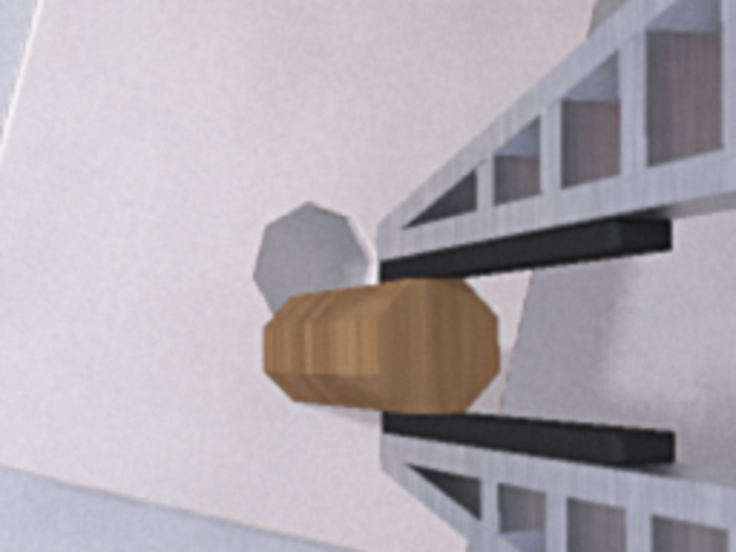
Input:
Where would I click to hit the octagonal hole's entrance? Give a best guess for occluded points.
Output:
[316, 269]
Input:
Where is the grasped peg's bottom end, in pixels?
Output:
[313, 348]
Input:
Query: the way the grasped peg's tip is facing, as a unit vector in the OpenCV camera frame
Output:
[-0.25, -0.01, 0.97]
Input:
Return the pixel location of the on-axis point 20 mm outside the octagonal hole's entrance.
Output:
[401, 252]
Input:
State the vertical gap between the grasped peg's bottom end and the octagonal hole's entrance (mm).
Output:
0.2
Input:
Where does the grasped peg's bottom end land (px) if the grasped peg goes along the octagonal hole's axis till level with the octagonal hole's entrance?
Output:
[312, 348]
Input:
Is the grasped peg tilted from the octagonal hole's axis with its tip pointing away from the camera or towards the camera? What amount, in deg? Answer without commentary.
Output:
0.0°
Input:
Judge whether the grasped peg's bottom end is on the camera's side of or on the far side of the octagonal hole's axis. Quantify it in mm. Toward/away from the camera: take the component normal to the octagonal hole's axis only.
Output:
1.5 mm to the camera's side
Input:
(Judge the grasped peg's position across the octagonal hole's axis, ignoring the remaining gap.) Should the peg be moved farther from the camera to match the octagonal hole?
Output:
Yes
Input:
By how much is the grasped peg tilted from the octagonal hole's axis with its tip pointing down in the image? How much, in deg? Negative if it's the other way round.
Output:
0.0
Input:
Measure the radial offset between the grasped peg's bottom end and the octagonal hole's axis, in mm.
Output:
8.7
